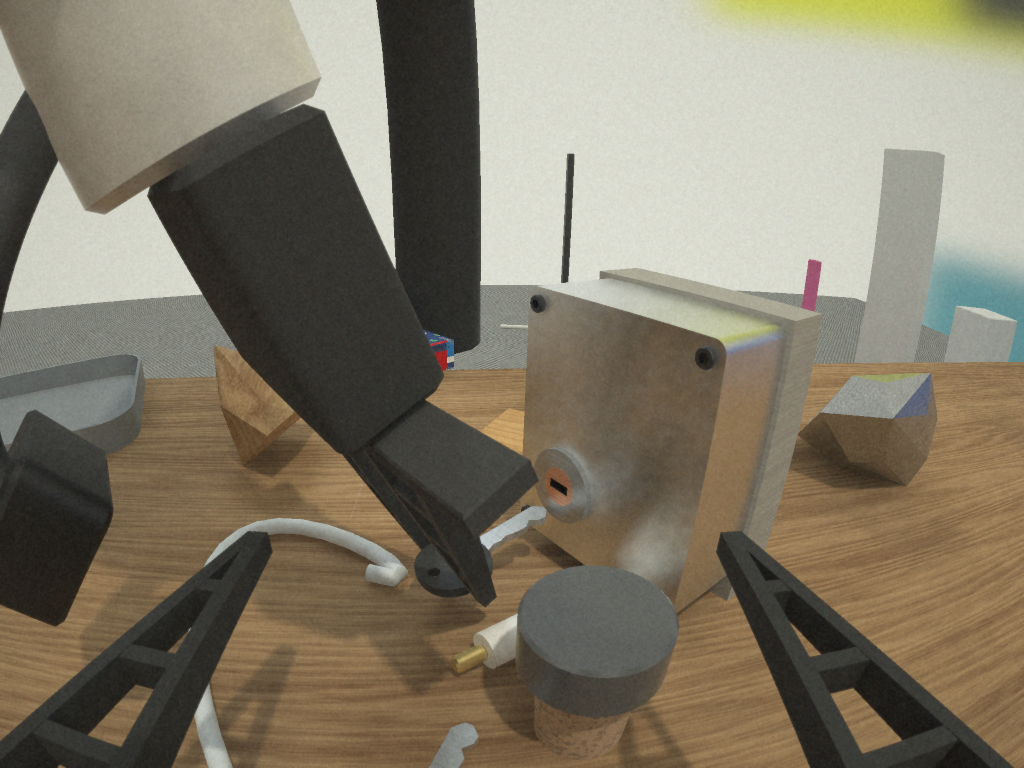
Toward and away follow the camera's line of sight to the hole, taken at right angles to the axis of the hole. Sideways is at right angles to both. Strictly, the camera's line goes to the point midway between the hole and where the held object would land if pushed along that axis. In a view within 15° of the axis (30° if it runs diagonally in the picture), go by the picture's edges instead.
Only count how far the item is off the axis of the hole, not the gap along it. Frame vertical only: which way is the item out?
Toward the bottom
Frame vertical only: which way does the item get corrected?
Toward the top
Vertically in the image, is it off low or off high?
Low
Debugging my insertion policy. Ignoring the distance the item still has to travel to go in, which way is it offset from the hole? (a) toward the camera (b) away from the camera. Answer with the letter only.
b
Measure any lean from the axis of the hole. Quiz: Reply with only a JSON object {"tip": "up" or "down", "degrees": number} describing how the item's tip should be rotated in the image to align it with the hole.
{"tip": "down", "degrees": 8}
